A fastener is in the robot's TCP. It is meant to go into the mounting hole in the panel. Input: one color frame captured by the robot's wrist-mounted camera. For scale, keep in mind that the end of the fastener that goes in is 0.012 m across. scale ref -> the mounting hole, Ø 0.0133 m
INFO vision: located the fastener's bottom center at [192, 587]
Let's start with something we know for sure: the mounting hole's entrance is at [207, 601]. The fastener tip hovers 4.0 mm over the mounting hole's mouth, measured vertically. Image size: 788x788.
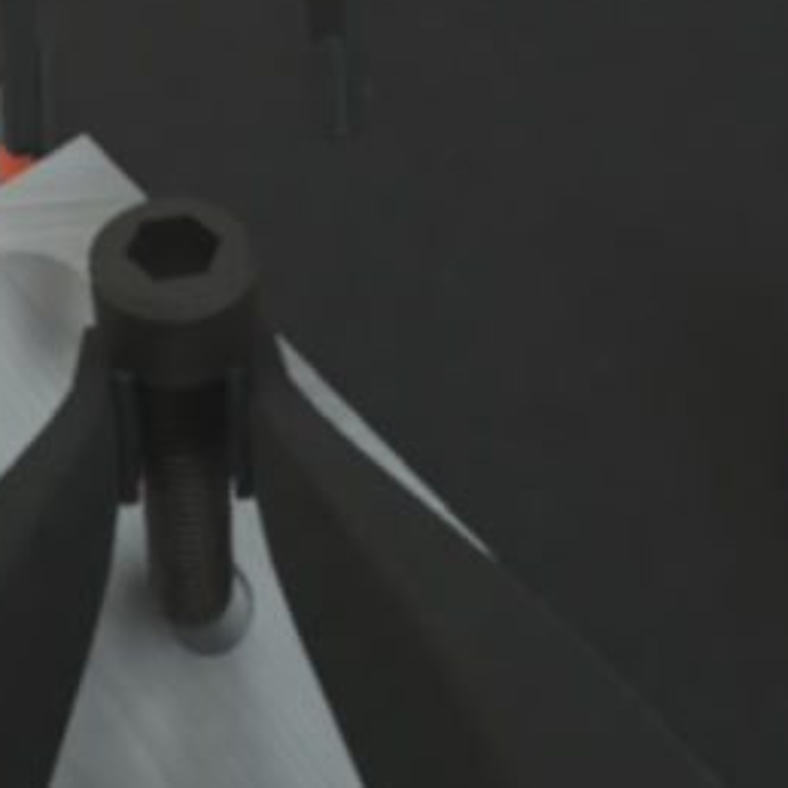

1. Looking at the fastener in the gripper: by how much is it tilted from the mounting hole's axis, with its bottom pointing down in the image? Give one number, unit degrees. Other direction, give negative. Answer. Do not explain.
15.5
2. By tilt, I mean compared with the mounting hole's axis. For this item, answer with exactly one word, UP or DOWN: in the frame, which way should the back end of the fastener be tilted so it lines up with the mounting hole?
DOWN
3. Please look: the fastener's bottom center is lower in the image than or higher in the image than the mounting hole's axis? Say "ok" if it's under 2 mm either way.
ok
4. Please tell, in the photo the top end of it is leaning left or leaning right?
left
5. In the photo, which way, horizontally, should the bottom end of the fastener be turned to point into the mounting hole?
Left
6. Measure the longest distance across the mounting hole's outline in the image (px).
107 px
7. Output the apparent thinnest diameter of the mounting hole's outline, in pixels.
92 px
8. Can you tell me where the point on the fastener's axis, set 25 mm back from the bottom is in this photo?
[185, 475]
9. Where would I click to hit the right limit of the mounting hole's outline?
[253, 602]
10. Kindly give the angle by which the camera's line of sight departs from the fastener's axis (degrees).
29.1°
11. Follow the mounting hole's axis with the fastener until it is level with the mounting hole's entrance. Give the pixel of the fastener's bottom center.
[190, 595]
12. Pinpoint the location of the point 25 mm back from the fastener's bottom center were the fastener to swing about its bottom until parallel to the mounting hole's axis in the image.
[202, 530]
